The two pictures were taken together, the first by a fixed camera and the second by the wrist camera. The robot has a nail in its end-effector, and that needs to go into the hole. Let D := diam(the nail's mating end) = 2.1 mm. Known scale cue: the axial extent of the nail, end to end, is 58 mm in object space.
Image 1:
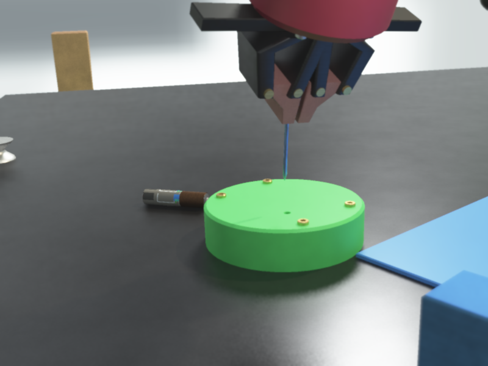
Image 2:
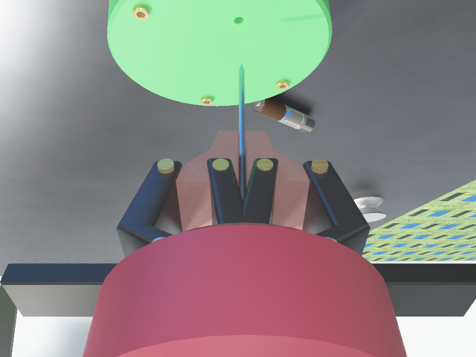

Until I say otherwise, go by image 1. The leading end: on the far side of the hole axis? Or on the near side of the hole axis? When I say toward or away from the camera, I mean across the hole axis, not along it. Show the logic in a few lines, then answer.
Image 1: leading end at x=284, y=180, hole at x=287, y=212
Image 2: leading end at x=241, y=63, hole at x=239, y=20
Let g be the gap along the axis, d the offset away from image 1's camera, and s the offset to the right in image 1
s ≈ -1.1 mm
In image 1 it looks 16.6 mm out along the axis: 0.94 g + 0.34 d = 16.6
In image 2 it looks -0.1 mm across the axis (right is positive): -0.51 d - 0.86 s = -0.1
Solving: g = 16.9 mm, d = 2.1 mm
=> Far side
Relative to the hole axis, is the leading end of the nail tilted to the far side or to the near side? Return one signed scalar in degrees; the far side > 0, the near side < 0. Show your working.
If it were straight, the nail would be seen about 73° from end-on
It's seen about 74° from end-on
Its rear end leans 74 - 73 = 1° to the far side, so its leading end points to the near side
=> -1
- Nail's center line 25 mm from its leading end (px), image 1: x=286, y=133
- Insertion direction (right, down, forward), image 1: [0.03, 0.96, 0.29]
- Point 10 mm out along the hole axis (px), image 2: x=240, y=43
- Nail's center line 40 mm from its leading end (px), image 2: x=242, y=166
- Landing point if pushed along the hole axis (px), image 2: x=239, y=25
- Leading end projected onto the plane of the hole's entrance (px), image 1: x=285, y=211
